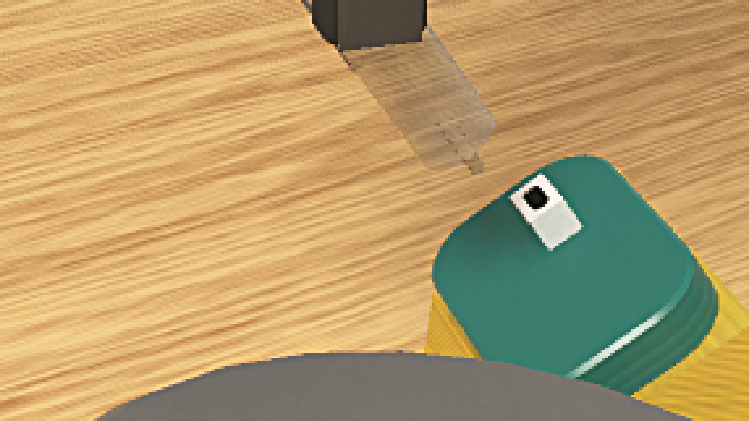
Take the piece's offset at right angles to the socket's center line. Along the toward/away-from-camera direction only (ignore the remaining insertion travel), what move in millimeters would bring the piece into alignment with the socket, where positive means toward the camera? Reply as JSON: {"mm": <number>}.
{"mm": -16}
